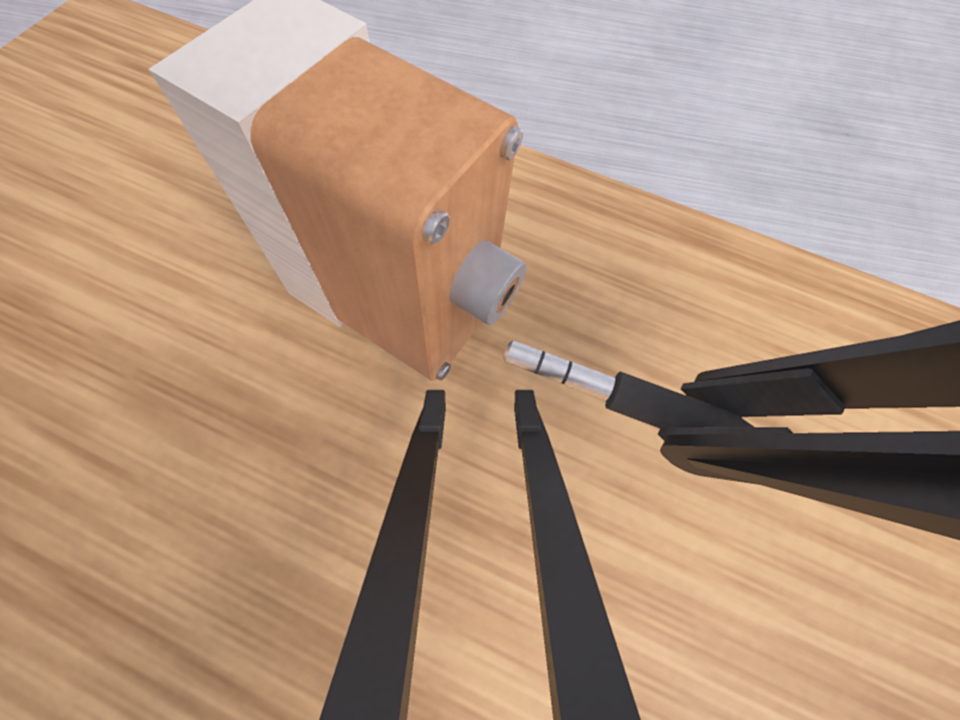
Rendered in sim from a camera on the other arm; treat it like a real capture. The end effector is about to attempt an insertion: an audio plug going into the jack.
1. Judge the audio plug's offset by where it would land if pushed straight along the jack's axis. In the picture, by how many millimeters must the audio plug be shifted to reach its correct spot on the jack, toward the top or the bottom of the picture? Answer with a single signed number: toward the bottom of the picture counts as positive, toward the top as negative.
-13.0 mm

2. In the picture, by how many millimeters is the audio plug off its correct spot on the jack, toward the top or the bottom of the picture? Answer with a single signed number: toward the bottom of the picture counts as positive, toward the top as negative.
+13.0 mm

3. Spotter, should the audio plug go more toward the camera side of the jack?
No

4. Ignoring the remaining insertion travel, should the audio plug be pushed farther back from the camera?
Yes.

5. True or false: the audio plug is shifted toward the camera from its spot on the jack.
True

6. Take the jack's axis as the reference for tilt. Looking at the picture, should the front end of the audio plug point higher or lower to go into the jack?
higher

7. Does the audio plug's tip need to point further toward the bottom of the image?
No

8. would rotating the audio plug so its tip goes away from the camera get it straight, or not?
yes

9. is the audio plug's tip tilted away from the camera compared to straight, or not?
no

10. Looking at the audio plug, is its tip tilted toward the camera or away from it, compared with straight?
toward
